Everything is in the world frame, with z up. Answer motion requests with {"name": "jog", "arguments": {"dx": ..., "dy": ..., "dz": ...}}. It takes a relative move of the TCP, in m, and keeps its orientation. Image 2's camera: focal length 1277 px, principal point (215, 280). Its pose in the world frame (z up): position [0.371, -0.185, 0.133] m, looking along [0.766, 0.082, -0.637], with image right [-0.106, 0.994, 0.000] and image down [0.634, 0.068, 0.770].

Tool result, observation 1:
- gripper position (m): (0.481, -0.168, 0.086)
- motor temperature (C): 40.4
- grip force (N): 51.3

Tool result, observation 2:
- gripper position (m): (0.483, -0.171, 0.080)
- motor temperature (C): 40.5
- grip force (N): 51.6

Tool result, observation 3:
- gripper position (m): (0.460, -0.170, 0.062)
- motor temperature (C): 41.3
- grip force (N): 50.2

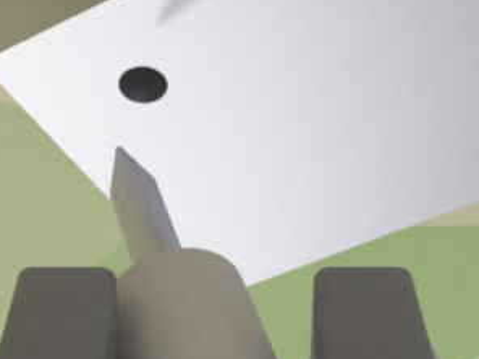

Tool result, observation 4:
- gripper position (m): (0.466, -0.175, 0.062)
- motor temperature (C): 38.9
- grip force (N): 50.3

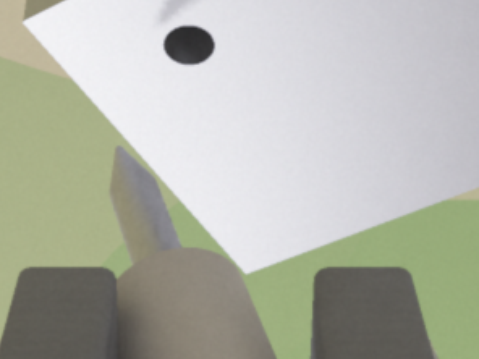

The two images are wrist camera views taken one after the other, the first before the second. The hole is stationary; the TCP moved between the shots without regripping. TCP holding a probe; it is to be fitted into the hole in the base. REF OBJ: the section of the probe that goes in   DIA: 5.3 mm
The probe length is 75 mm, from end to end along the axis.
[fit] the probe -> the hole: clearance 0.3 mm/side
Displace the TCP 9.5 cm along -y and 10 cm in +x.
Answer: {"name": "jog", "arguments": {"dx": 0.100, "dy": -0.095, "dz": 0.000}}
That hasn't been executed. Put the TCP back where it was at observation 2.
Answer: {"name": "jog", "arguments": {"dx": 0.017, "dy": 0.004, "dz": 0.018}}
